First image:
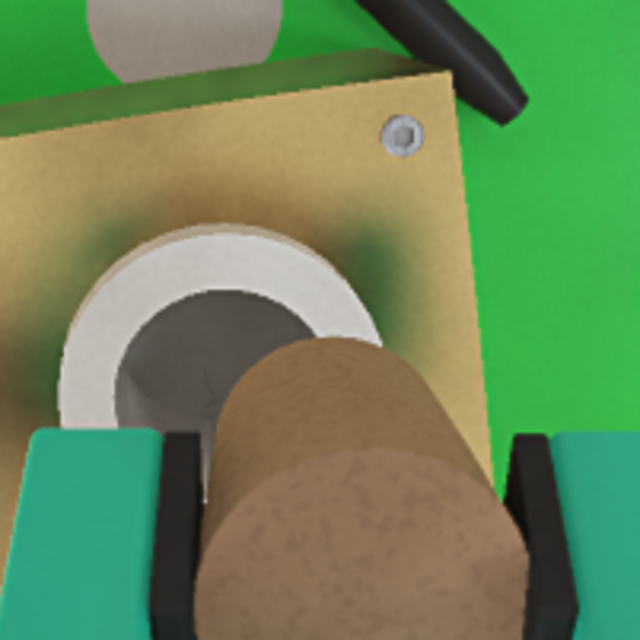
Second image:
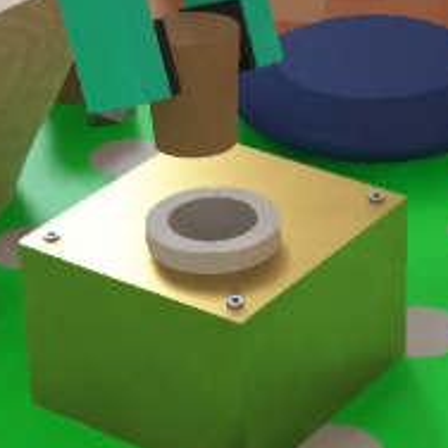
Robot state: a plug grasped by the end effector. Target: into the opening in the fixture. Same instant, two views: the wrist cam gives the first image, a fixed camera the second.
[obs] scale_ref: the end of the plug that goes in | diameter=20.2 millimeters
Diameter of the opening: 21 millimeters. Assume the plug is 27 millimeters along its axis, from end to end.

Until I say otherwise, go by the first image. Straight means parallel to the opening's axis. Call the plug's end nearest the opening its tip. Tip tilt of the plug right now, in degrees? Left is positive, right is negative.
-4°
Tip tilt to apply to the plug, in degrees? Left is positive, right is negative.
+4°
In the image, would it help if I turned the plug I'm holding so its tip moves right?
No
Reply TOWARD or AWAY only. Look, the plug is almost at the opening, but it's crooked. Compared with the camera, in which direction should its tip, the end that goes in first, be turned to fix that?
AWAY
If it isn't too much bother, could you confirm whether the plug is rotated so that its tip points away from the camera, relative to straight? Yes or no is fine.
No
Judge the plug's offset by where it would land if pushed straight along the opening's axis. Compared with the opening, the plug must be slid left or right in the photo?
Left
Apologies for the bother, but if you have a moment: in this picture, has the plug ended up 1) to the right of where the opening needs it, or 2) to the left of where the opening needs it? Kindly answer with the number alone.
1
